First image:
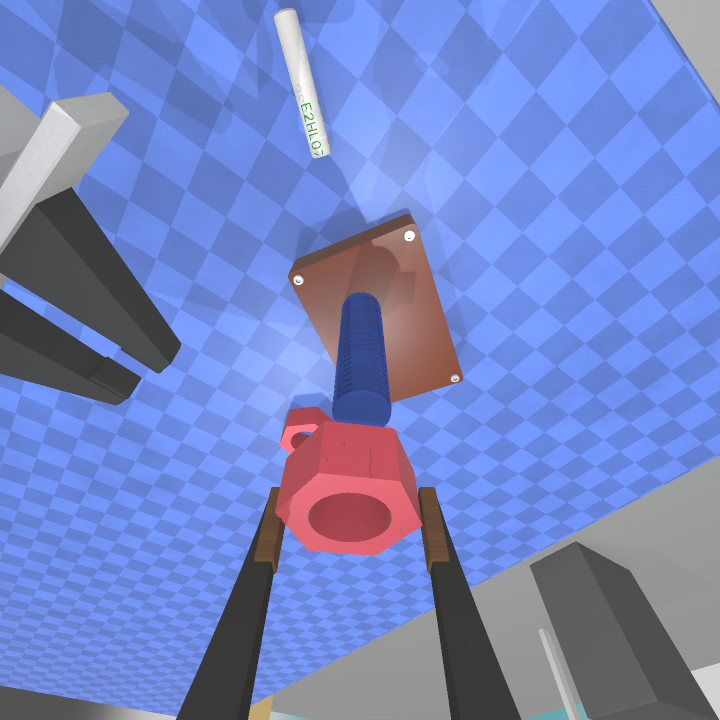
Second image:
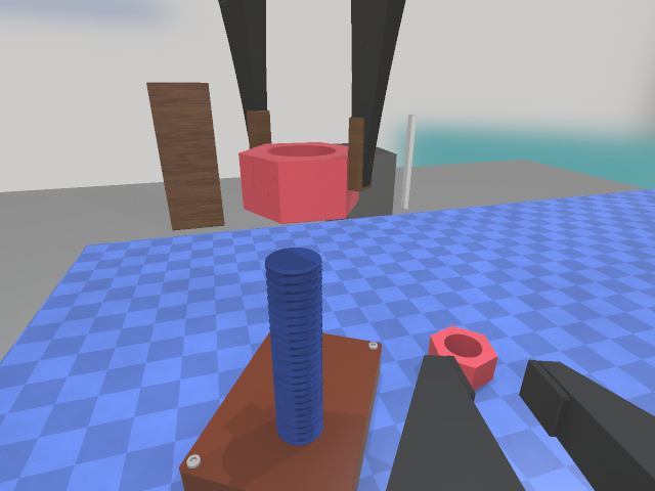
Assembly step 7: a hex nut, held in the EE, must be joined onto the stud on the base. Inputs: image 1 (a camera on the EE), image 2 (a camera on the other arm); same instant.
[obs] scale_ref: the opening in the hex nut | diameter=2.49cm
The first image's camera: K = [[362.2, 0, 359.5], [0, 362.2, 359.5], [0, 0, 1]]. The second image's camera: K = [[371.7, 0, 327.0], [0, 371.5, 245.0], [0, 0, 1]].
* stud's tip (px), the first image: [361, 414]
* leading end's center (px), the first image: [351, 464]
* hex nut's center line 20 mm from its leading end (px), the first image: [350, 517]
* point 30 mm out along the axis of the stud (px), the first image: [362, 477]
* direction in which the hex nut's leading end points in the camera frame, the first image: [0.00, -0.55, 0.83]
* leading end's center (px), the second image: [303, 205]
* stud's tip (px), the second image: [293, 258]
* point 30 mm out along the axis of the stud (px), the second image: [290, 185]
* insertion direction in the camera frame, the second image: [0.00, 0.92, 0.40]
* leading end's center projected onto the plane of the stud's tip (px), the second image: [304, 258]
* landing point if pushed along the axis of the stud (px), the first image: [352, 419]
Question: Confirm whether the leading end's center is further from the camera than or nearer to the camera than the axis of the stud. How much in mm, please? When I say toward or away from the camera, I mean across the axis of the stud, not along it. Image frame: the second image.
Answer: nearer, 0.7 mm
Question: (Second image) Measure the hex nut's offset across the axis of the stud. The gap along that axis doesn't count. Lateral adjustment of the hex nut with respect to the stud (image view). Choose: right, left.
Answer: Left
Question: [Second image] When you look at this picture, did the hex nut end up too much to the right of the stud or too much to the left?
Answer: right
